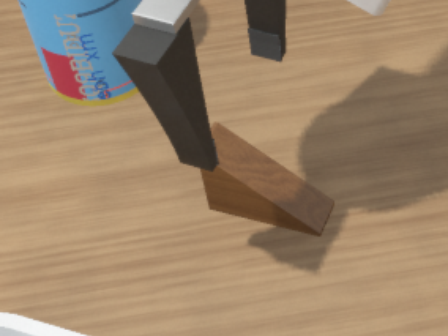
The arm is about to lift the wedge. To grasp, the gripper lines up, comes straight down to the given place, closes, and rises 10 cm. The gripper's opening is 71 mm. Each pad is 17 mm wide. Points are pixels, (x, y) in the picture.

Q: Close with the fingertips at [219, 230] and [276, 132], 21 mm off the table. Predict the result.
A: It's held firmly, and lifts cleanly.
